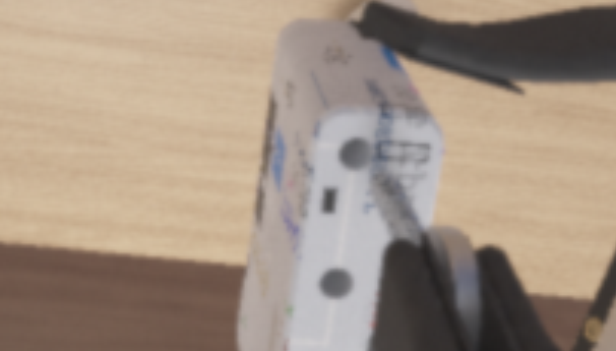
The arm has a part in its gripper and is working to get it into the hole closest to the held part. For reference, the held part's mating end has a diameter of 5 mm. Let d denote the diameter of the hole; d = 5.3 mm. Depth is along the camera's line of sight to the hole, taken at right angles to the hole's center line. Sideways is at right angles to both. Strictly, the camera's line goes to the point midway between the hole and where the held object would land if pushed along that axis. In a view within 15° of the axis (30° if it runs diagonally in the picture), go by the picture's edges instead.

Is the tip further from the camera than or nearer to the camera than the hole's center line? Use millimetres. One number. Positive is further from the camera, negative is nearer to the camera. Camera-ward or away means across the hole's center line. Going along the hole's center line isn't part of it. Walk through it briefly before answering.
Tip at (384,186), hole at (355,154)
Gap along the axis ≈ 0.2 mm
Pushed straight in, it lands at (384,185)
Its miss has a component of 39.8 px further from the camera
Scale that way ≈ 6.18 px/mm
Offset = 39.8 / 6.18 = 6.4 mm
So: +6.4

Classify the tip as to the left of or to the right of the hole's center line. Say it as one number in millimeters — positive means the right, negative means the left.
+1.8
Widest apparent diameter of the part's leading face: 33 px
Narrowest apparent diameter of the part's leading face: 29 px
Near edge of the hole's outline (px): (349,139)
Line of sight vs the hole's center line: 30°
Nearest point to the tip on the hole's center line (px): (356,154)
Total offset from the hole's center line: 6.7 mm
